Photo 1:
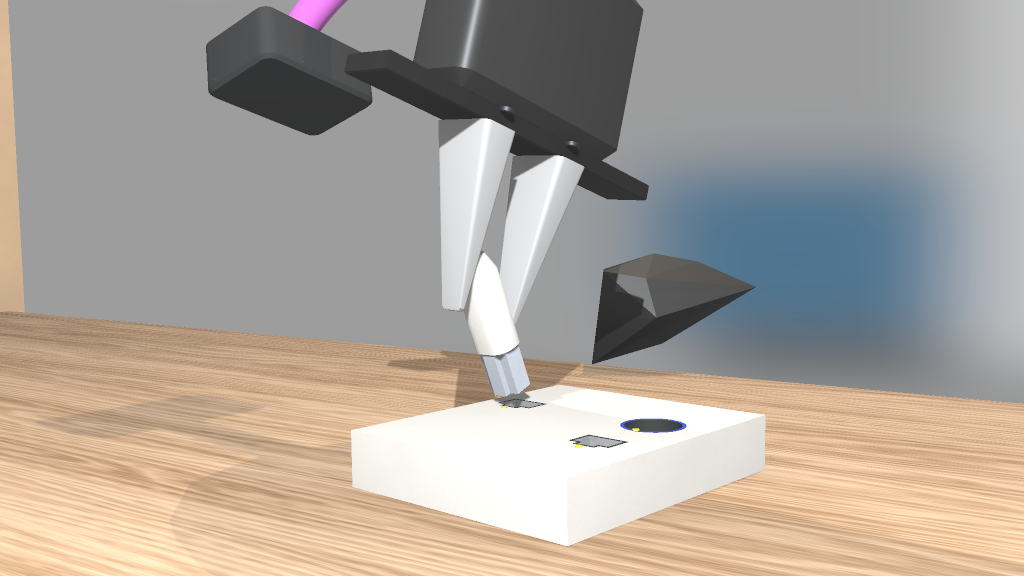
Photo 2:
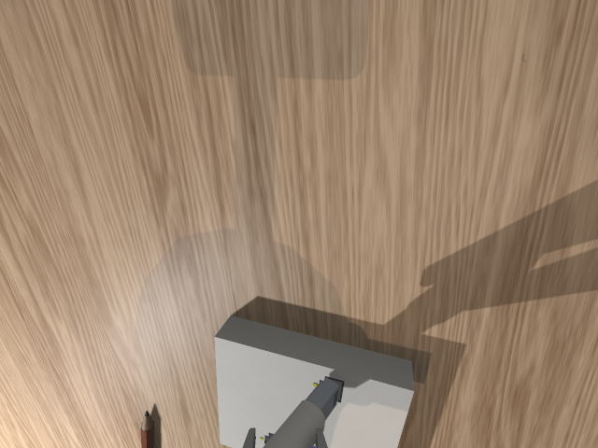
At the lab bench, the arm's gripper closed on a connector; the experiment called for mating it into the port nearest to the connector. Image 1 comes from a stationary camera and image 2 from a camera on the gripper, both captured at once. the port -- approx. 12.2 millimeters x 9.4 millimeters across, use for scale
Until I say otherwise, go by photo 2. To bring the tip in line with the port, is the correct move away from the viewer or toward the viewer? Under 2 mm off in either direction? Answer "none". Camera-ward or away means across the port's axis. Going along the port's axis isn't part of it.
Away

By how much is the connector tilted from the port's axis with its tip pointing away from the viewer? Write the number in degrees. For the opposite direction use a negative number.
+1

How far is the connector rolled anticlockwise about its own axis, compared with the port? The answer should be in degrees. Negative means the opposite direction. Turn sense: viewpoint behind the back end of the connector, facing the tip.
+2

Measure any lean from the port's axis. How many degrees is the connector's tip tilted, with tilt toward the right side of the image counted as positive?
21°

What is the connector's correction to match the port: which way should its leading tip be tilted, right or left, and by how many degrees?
Left, 21 degrees
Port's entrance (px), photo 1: (522, 403)
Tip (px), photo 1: (511, 388)
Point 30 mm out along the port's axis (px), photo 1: (520, 312)
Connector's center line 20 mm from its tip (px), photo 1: (494, 334)
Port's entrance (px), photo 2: (333, 389)
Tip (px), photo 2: (331, 390)
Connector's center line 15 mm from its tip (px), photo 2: (312, 415)
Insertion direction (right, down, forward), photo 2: [0.27, -0.35, 0.90]
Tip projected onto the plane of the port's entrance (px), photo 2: (333, 382)
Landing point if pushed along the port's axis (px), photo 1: (511, 401)
